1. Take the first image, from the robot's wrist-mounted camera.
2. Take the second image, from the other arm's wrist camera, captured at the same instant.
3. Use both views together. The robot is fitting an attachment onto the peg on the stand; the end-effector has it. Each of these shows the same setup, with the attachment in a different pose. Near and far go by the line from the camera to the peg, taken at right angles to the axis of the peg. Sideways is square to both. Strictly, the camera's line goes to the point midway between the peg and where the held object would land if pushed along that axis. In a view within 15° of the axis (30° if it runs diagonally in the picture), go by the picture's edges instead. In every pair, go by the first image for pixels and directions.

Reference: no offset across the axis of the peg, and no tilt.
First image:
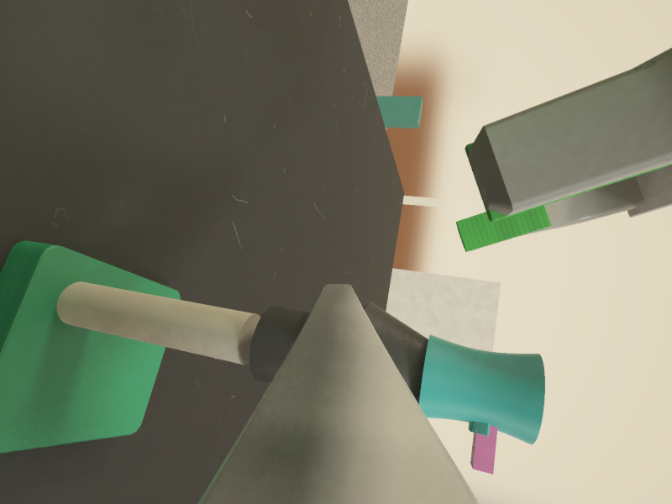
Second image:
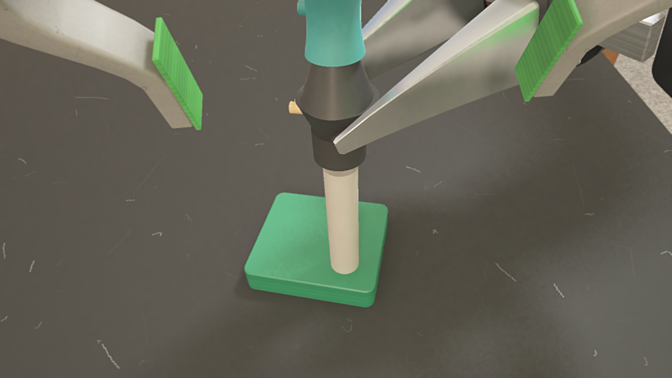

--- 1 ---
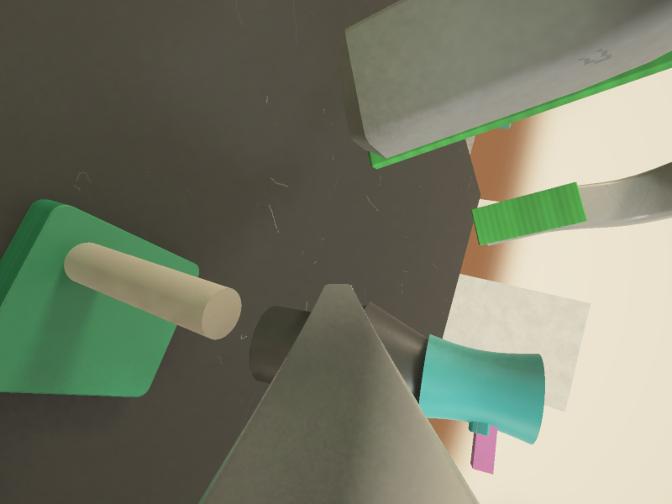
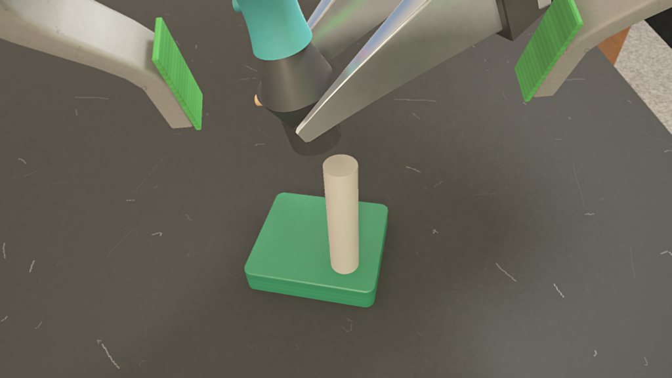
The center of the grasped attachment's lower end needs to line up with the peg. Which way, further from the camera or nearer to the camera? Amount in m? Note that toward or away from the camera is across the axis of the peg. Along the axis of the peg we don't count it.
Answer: nearer, 0.0105 m
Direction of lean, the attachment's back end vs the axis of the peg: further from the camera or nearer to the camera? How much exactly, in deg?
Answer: further, 9 deg
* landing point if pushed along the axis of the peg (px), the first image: (240, 331)
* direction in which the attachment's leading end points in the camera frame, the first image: [-0.95, -0.13, 0.29]
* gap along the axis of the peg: 0.0105 m

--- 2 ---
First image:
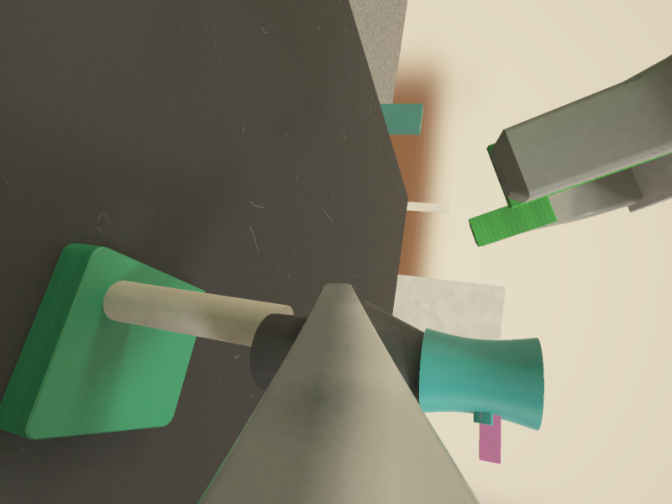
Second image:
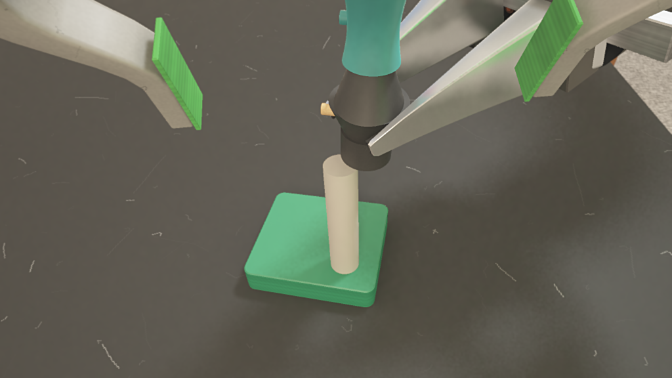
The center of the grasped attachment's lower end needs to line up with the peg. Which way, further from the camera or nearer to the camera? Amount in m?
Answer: further, 0.0099 m
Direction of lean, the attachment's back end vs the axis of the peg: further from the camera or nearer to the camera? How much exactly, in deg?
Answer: nearer, 3 deg
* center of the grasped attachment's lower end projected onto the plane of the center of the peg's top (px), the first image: (266, 350)
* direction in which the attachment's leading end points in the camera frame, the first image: [-0.94, -0.03, 0.33]
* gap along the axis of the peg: 0.0010 m

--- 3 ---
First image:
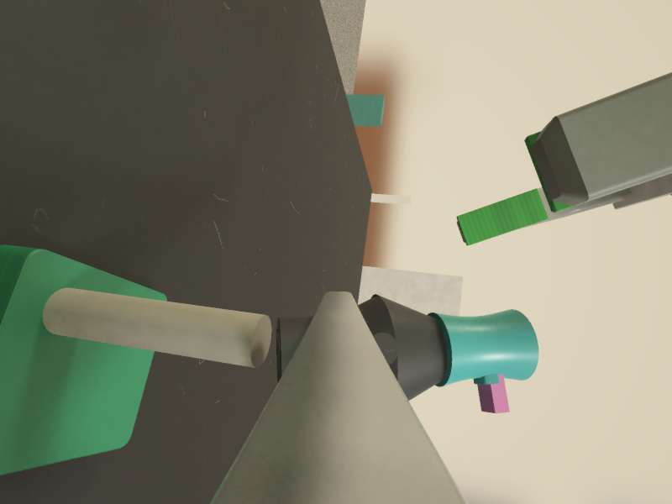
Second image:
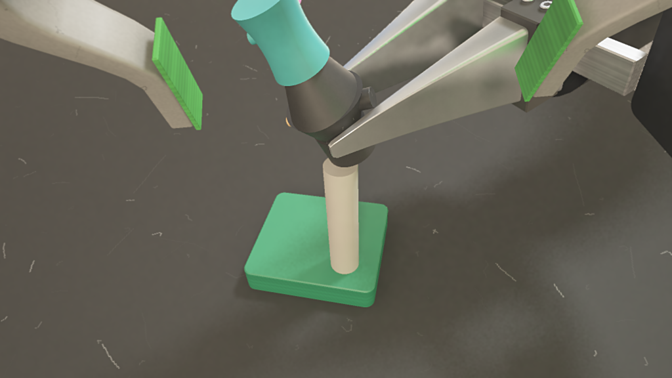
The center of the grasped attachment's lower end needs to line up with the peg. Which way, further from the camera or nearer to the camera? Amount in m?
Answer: further, 0.0046 m
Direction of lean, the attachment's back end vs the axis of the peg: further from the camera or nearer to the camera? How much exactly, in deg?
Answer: further, 21 deg
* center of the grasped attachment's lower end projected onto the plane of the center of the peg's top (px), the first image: (252, 354)
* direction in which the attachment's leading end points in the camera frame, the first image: [-0.98, 0.01, -0.19]
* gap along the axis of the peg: 0.0071 m

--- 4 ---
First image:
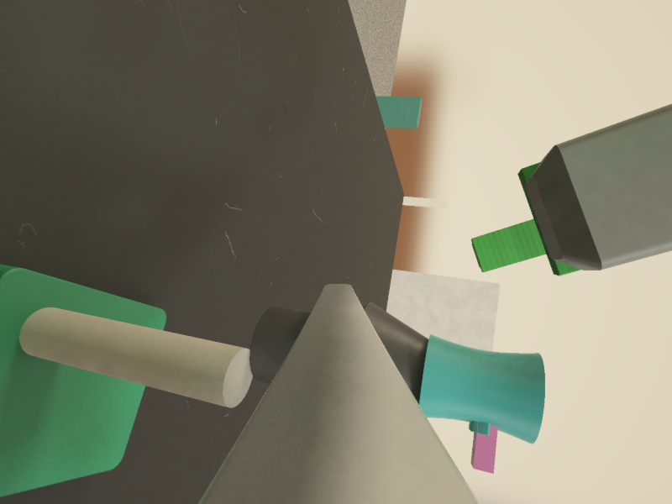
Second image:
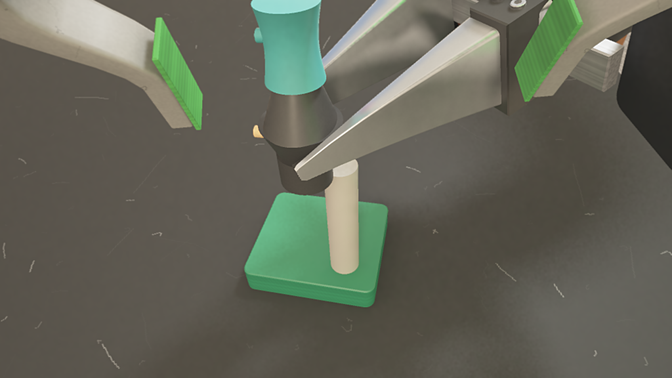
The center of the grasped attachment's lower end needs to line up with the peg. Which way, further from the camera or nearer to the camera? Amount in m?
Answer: nearer, 0.0114 m
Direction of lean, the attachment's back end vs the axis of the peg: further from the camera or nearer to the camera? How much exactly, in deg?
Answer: 0 deg
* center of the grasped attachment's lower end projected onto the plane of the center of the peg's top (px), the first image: (267, 342)
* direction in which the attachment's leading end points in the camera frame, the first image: [-0.95, -0.13, 0.28]
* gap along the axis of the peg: 0.0002 m

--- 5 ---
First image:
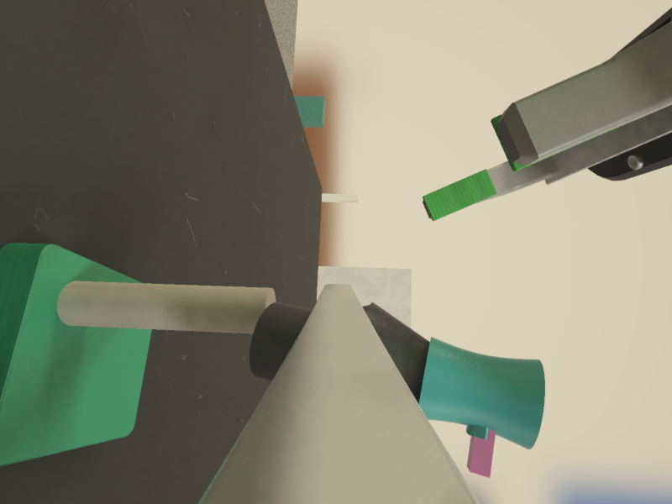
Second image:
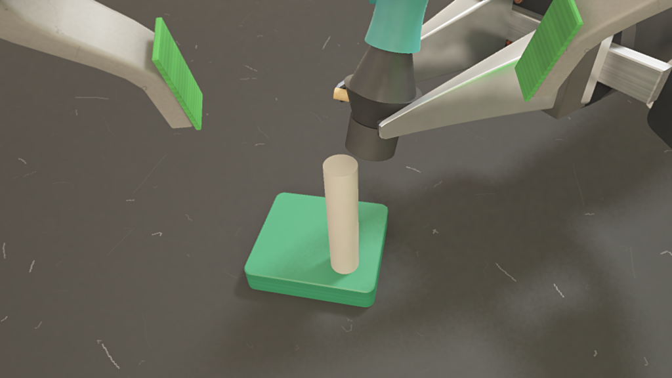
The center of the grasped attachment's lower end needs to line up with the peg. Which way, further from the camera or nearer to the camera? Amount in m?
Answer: further, 0.0119 m
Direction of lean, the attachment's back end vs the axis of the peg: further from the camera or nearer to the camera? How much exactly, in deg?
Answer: nearer, 10 deg
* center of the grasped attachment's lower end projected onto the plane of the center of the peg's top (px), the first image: (258, 338)
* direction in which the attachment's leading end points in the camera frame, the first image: [-0.95, -0.16, 0.27]
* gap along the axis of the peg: 0.0026 m
